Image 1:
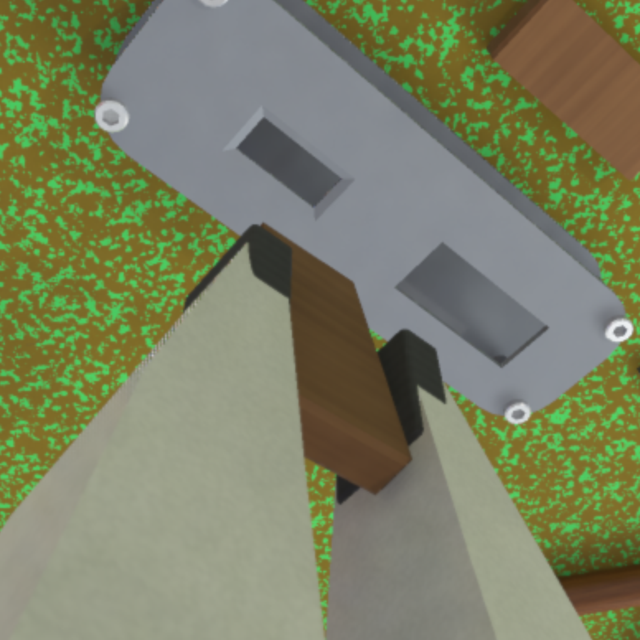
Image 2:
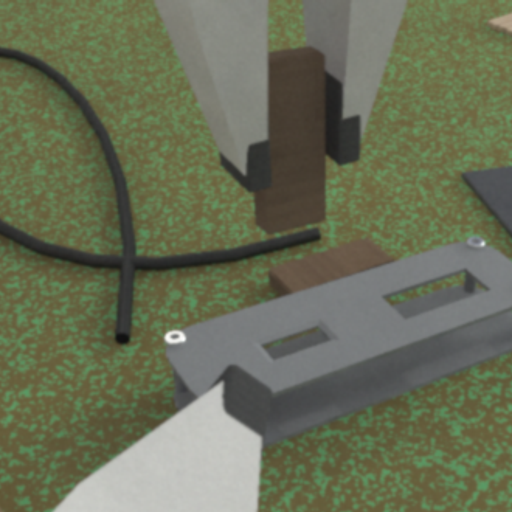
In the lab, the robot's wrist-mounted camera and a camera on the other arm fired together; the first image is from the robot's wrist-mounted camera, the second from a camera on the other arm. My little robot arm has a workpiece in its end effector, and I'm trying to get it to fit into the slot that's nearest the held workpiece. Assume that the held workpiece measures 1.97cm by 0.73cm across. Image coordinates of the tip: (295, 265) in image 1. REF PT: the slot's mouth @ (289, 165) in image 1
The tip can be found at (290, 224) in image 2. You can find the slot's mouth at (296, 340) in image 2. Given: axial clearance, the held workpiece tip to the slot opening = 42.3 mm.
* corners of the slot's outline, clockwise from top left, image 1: (263, 118), (342, 180), (314, 209), (235, 150)
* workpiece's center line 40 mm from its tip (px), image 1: (328, 411)
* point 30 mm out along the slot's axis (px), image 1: (292, 233)
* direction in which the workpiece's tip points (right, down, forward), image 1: [-0.15, -0.50, 0.86]
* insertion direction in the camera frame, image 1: [-0.06, -0.53, 0.85]
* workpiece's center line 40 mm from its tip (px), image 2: (286, 84)
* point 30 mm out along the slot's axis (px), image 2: (293, 261)
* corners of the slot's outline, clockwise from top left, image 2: (260, 342), (317, 323), (331, 338), (273, 358)
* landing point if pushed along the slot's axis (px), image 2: (295, 339)
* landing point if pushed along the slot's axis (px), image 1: (291, 163)
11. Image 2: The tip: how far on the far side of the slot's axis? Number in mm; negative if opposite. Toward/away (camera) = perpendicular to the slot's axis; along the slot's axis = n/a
0.6
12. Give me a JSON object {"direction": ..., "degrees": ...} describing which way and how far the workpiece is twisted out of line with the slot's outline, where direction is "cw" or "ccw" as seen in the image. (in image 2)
{"direction": "ccw", "degrees": 2}
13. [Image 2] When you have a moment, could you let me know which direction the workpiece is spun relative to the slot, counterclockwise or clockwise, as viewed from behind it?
Counterclockwise
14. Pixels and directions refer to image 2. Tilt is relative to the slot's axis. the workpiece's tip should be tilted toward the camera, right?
no
